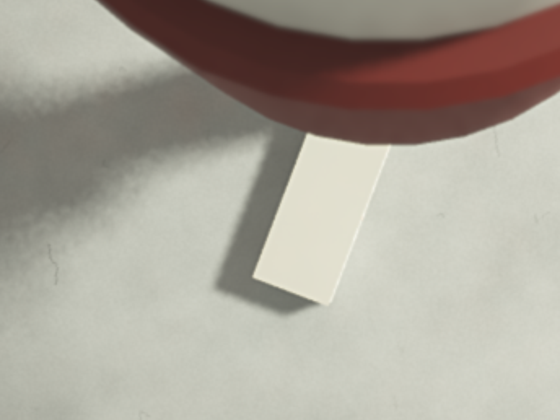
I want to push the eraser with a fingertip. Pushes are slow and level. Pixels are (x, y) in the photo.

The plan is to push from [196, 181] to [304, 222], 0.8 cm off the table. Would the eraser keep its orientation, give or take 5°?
No
